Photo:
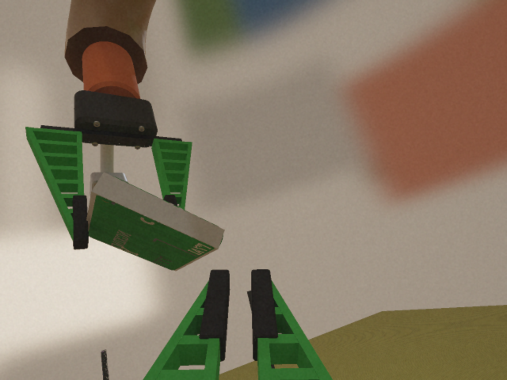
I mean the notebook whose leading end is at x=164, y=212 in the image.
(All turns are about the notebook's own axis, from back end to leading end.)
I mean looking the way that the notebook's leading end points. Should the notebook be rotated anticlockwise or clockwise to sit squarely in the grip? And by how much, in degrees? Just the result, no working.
Clockwise, 29°
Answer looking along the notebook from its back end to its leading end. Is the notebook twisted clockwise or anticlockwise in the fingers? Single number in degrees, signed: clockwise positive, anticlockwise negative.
-29
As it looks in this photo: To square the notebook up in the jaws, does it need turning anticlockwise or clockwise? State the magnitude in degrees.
Anticlockwise, 29°
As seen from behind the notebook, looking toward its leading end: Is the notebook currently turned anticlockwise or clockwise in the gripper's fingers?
Anticlockwise
